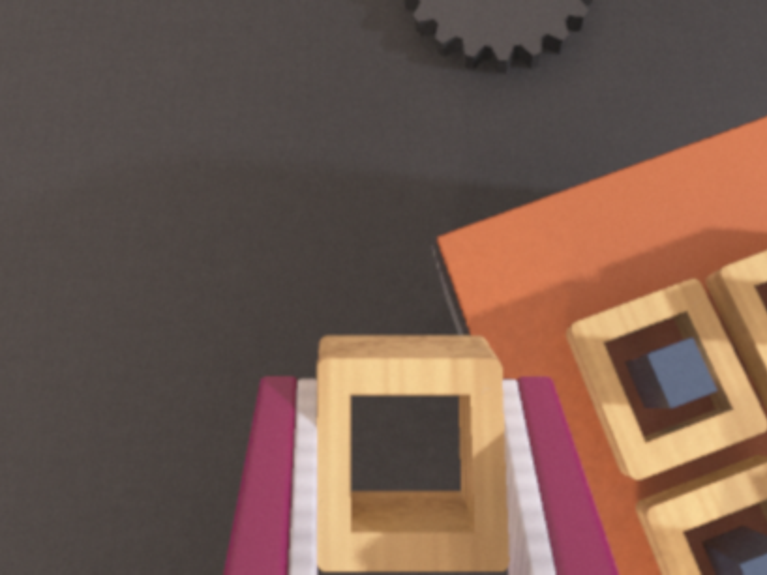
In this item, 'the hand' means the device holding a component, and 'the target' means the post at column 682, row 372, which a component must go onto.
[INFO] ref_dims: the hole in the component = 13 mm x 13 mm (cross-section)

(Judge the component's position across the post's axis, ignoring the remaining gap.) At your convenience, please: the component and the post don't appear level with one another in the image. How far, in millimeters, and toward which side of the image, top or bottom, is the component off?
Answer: Toward the bottom, 6 mm
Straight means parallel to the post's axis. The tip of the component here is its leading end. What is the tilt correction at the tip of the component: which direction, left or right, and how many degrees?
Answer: Right, 7°
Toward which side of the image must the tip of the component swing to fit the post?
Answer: Right
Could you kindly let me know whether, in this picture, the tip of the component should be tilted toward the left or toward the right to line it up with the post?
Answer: The tip should be tilted toward the right.
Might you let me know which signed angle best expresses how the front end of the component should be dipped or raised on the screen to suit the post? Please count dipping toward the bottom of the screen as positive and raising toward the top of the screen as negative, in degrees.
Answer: +15°
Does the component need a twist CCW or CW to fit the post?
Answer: It needs a 19° twist CCW.
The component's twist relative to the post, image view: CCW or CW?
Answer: CW
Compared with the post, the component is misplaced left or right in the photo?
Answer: Left
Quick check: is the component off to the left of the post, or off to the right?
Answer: It's off to the left.
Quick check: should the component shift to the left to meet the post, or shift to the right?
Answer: It should shift to the right.
